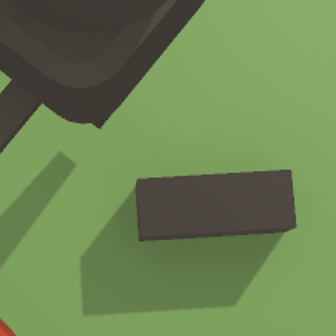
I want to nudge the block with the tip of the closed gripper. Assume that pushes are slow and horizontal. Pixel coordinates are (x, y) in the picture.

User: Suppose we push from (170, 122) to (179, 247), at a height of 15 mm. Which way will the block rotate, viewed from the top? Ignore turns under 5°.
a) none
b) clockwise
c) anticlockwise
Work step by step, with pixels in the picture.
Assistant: In the picture, it goes mostly down.
The center of mass is at (213, 206).
The push's line passes left of the center of mass.
Pushing down, left of the center of mass, turns it counterclockwise.
Answer: c
